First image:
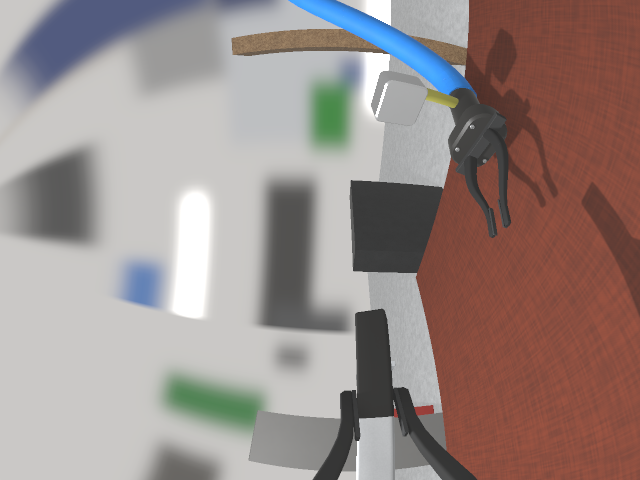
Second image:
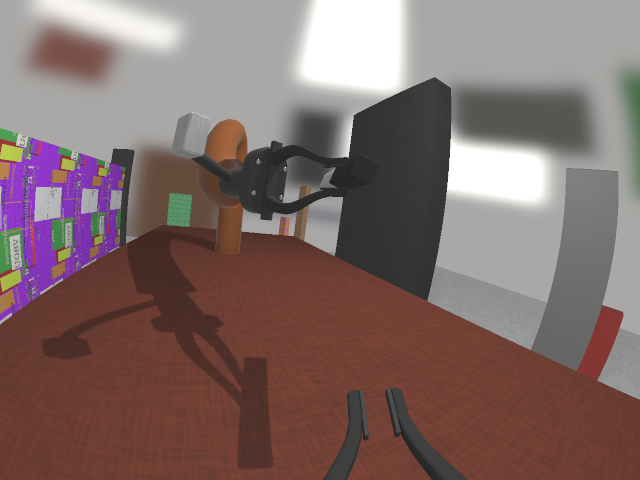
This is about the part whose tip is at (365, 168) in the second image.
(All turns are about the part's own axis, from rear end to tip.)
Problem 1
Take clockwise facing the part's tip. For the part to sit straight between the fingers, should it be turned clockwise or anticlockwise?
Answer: anticlockwise
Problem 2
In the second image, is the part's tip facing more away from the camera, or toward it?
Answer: toward
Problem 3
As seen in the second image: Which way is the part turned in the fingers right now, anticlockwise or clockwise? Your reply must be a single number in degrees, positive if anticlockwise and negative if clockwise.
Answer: -18
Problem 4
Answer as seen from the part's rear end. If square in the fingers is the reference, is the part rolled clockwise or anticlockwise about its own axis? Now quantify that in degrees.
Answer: 18° anticlockwise
